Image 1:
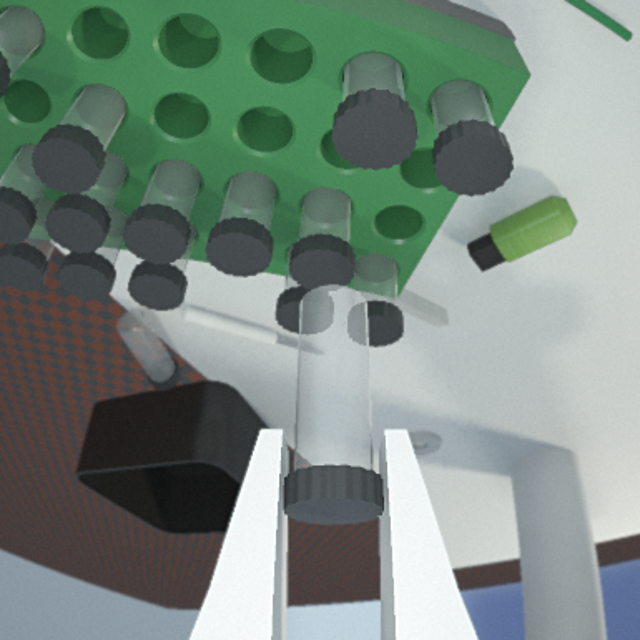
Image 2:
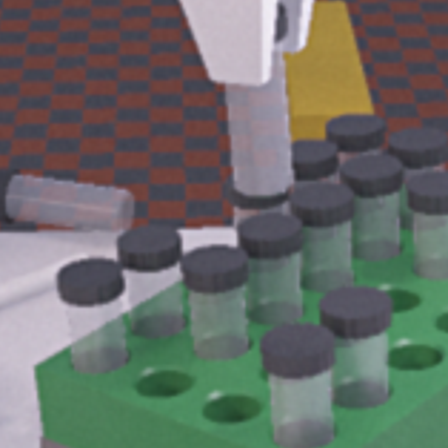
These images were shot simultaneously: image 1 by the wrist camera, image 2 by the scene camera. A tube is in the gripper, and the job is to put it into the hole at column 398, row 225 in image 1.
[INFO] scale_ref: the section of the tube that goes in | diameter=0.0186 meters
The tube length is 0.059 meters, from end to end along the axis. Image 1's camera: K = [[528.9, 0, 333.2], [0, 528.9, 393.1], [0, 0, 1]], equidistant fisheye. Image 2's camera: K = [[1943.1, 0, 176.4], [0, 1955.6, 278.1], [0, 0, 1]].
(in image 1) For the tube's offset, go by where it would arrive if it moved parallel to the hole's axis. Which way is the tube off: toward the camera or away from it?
Toward the camera, 32.5 mm.
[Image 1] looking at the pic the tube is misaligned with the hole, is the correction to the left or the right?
to the right
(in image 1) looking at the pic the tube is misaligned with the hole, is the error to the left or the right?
to the left
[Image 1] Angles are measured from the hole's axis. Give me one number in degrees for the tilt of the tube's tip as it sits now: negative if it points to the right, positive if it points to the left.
+2°
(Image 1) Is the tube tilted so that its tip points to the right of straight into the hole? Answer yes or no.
no
